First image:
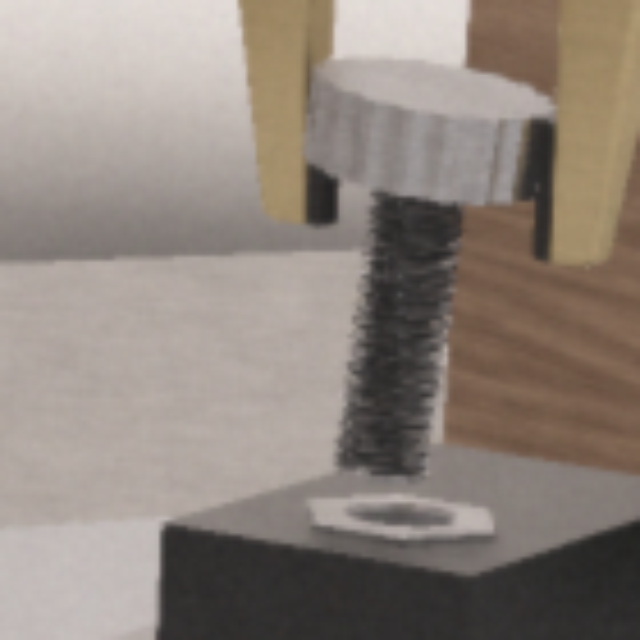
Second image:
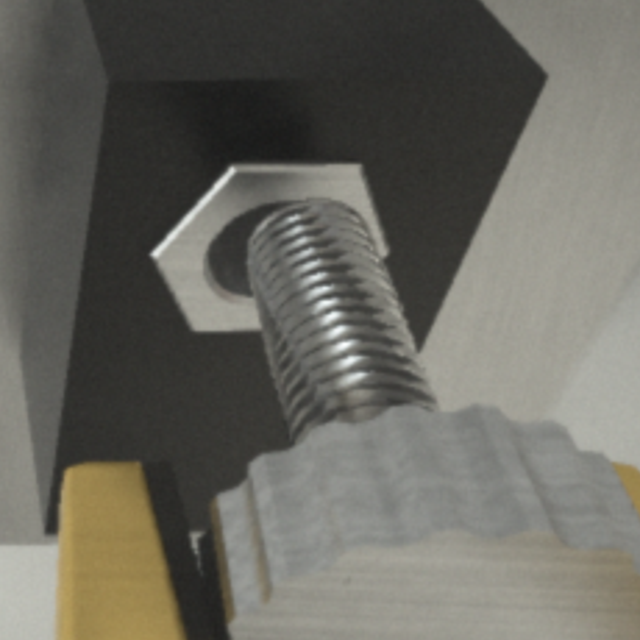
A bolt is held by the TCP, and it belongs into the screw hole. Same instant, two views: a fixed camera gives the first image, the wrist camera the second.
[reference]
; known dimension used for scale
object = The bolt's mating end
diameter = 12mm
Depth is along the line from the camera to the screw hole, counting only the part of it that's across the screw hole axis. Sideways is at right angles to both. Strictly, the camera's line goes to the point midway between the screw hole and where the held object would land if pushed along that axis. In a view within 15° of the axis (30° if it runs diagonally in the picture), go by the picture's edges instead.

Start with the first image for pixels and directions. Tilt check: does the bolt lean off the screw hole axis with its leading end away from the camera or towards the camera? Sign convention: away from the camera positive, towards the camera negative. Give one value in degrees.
5
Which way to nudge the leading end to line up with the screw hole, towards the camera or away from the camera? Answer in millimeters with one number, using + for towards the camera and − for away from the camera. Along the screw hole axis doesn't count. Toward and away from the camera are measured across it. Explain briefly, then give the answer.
The first image: leading end at (379, 471), screw hole at (402, 514)
The second image: leading end at (306, 246), screw hole at (271, 255)
Let g be the gap along the axis, d the offset away from the first image's camera, and s the offset to the right in the first image
s ≈ -3.1 mm
In the first image it looks 5.0 mm out along the axis: 0.98 g + 0.2 d = 5.0
In the second image it looks 0.4 mm out along the axis: 0.68 g + 0.74 d - 0.03 s = 0.4
Solving: g = 6.2 mm, d = -5.3 mm
Answer: -5.3
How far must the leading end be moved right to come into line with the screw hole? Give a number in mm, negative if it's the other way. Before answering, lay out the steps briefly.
Leading end at (379, 471), screw hole at (402, 514)
Gap along the axis ≈ 6.2 mm
Pushed straight in, it lands at (376, 521)
Its miss has a component of 25.8 px left
Scale that way ≈ 8.26 px/mm
Offset = 25.8 / 8.26 = 3.1 mm
Answer: 3.1
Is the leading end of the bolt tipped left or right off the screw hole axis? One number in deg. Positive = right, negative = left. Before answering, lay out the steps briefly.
Leading end at (379, 471)
30 mm back along its center line: (414, 231)
If it were straight, that would be at (393, 224)
The difference has a component of 21.6 px right
At about 8.42 px/mm, that's 21.6 / 8.42 = 2.6 mm
Its back end leans asin(2.6 / 30) = 5° that way, so its leading end points left
Answer: -5
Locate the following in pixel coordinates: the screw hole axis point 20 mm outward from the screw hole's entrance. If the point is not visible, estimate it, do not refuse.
(411, 353)
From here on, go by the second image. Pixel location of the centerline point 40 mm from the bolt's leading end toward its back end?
(409, 575)
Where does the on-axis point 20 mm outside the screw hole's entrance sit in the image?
(328, 389)
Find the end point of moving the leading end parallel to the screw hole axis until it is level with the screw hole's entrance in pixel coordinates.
(289, 209)
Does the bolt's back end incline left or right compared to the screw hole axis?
left
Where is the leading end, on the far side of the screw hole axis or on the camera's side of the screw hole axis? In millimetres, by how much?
camera's side, 5.1 mm
